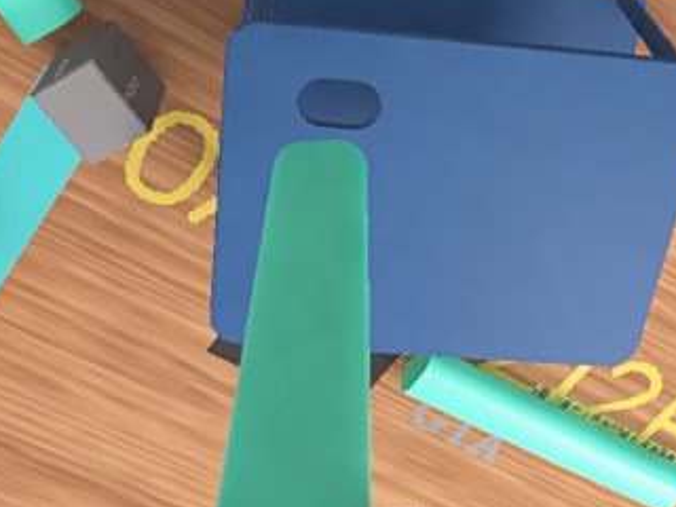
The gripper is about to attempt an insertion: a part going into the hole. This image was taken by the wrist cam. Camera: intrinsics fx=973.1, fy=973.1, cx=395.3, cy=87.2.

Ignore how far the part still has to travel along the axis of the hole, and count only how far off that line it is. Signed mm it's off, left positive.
3.6 mm
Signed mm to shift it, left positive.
-3.6 mm
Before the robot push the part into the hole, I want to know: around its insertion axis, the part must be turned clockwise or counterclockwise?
Clockwise
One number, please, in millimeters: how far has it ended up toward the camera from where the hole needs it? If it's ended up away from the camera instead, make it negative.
-1.9 mm
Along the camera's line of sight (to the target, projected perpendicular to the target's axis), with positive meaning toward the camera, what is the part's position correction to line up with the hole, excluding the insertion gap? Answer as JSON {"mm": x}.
{"mm": 1.9}
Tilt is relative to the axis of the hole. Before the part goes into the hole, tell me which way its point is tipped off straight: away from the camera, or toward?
Away
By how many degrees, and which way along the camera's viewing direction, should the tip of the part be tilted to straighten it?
3° toward the camera
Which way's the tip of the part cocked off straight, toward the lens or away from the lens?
Away
